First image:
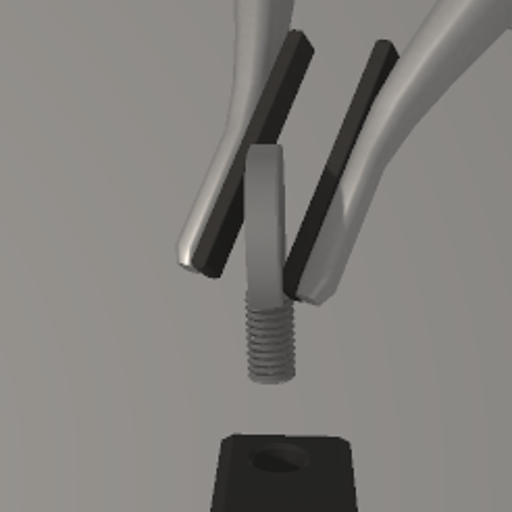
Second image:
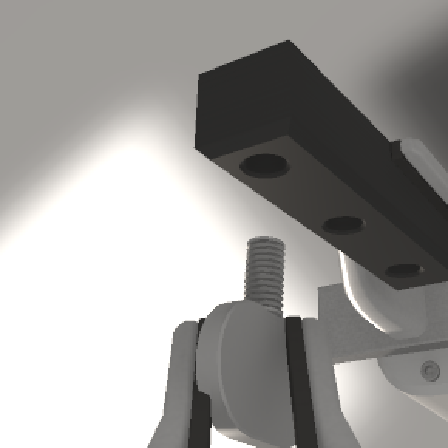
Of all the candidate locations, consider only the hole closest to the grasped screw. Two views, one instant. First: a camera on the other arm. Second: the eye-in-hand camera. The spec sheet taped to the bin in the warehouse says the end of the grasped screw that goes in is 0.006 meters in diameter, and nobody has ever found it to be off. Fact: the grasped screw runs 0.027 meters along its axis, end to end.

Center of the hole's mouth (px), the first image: (278, 457)
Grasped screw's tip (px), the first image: (271, 376)
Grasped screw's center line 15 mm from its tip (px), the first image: (268, 256)
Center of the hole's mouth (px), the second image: (265, 166)
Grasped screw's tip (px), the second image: (266, 243)
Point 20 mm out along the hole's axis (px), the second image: (265, 290)
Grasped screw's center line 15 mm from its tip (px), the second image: (260, 345)
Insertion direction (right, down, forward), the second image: [0.01, -0.82, 0.57]
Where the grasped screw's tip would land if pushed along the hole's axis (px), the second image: (265, 172)
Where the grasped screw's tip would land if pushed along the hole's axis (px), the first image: (270, 463)
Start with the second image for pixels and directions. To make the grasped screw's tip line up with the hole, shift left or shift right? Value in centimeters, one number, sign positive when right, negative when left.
-0.01
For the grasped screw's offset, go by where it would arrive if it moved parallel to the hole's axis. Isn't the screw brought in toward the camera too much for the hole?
No
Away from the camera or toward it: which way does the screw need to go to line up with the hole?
toward
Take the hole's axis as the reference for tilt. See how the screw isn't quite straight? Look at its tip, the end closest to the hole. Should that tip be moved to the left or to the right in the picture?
Left
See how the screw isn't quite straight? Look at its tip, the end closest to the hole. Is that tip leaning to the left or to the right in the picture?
Right
